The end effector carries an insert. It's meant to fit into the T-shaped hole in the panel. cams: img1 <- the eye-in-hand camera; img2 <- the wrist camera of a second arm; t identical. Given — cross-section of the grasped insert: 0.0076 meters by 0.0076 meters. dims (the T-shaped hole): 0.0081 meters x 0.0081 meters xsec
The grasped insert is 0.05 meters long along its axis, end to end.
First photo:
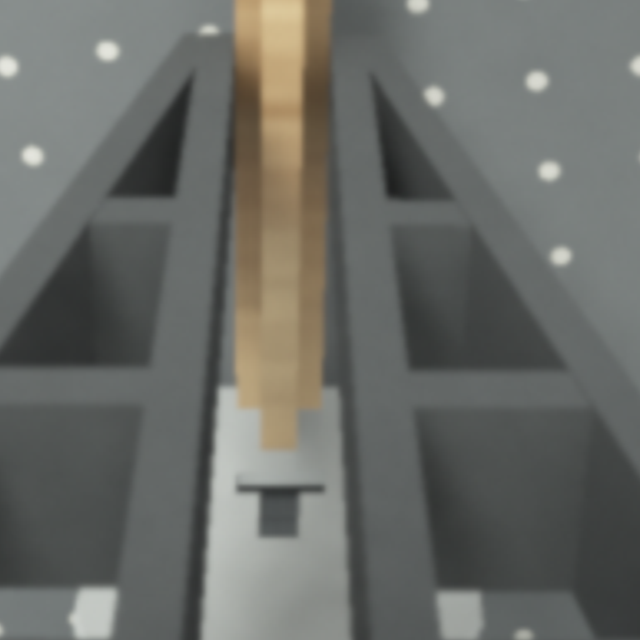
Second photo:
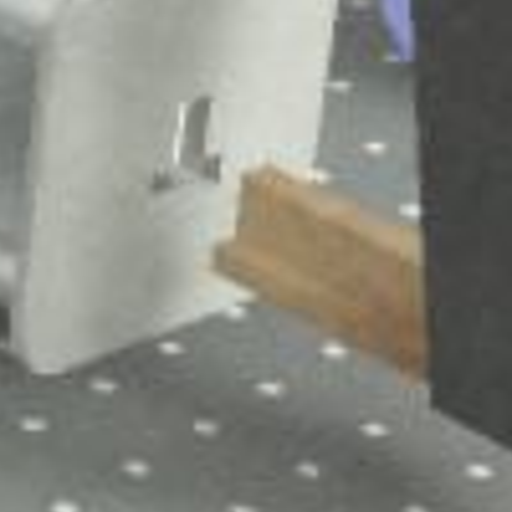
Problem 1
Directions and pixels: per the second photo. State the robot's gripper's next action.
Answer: Tilt the insert's rear end 2° to the far side, pivoting on its tip. Twist it 2° clockwise, as seen from its rear end. Move the insert 2.5 mm toward the top of the picture and 1.3 mm to the near side. Then slide it straight in.
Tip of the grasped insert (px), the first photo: [278, 420]
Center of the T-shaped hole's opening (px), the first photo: [279, 503]
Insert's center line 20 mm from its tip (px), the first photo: [280, 225]
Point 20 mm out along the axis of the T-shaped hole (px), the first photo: [271, 313]
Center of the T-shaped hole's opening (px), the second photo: [190, 148]
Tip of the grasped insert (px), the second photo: [250, 213]
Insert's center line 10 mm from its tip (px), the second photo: [346, 263]
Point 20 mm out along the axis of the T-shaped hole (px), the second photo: [389, 243]
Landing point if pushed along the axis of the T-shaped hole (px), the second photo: [185, 182]
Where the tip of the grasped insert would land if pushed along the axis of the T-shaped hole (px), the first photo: [281, 480]
